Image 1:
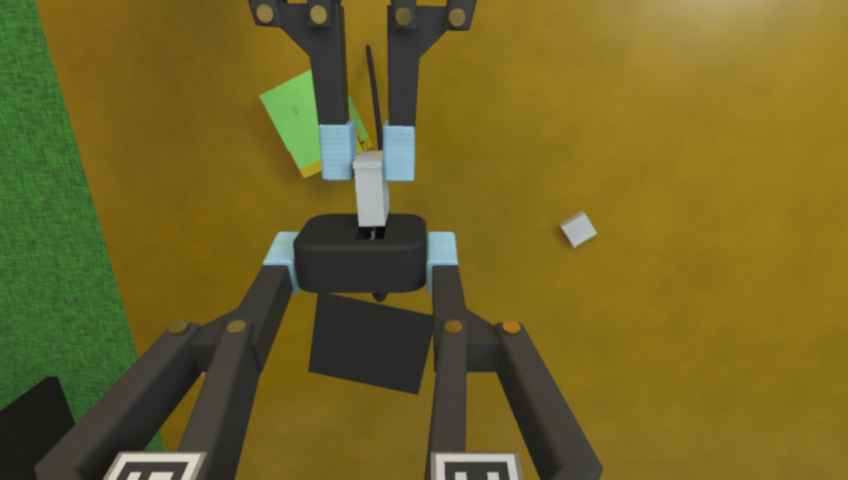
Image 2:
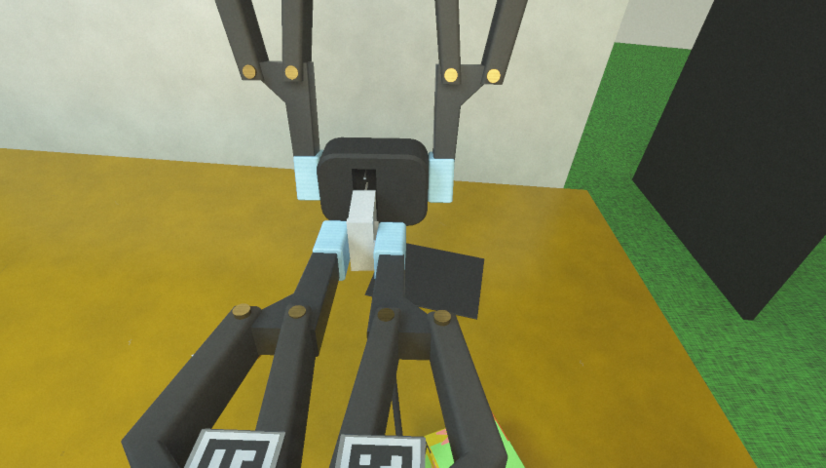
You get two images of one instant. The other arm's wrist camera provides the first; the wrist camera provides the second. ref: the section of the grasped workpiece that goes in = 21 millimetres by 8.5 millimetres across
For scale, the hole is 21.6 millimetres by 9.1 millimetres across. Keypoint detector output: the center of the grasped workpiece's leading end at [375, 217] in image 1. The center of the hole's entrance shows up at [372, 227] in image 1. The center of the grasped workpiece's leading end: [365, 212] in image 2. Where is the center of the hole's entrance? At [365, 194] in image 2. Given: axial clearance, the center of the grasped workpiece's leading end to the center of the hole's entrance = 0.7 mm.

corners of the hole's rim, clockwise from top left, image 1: [363, 216], [388, 216], [383, 239], [354, 239]
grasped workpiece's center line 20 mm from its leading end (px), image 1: [371, 160]
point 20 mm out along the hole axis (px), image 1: [369, 168]
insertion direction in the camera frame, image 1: [0.00, 0.93, 0.38]
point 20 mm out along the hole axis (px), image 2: [359, 223]
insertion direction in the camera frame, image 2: [0.01, -0.58, 0.81]
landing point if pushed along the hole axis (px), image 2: [365, 211]
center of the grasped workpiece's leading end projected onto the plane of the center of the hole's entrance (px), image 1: [375, 219]

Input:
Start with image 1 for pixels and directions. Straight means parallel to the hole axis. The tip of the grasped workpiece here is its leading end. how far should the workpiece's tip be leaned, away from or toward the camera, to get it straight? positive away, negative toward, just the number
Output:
+3°

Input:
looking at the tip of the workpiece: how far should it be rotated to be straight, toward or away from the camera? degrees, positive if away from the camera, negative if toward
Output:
+3°

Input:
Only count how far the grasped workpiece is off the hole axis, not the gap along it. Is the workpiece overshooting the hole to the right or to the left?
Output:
right

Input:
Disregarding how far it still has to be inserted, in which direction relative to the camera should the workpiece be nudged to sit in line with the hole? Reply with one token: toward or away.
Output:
toward

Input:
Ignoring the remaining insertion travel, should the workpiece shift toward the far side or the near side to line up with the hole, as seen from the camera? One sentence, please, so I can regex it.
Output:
It should shift toward the near side.

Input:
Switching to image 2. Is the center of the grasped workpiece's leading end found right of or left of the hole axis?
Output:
right

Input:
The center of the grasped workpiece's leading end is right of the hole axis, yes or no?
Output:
yes
